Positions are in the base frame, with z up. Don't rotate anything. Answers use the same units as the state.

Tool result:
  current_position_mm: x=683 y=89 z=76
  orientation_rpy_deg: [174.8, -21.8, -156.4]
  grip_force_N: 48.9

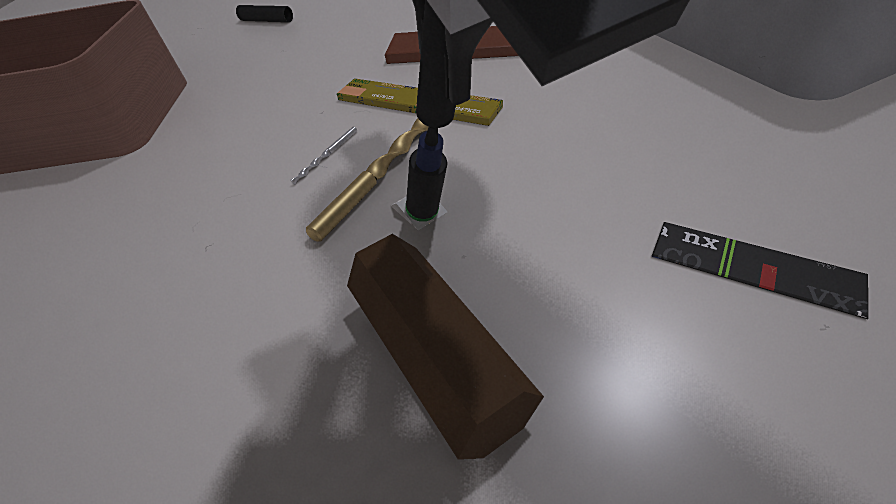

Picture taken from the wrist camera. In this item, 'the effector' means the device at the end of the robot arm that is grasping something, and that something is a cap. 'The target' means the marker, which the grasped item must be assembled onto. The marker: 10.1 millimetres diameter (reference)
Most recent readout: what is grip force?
48.9 N

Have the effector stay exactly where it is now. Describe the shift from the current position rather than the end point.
x=0 y=0 z=0
